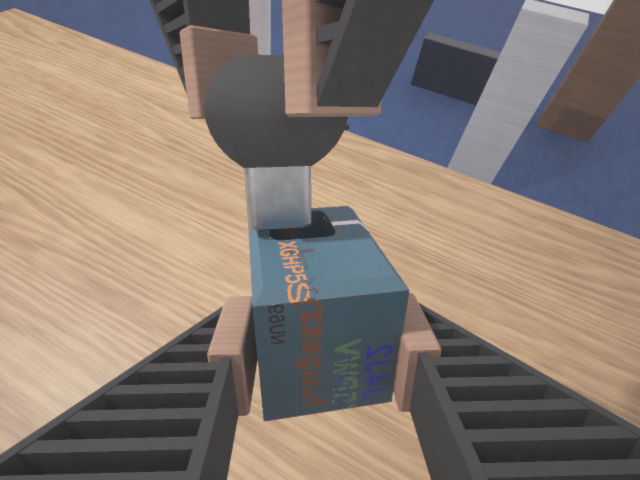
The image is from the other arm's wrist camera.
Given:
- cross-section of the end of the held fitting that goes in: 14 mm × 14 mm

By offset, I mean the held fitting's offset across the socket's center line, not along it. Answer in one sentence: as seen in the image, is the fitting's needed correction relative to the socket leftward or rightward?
Its needed correction is rightward.
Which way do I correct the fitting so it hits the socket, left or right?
right
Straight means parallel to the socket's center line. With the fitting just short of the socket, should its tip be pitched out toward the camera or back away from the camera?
Back away from the camera
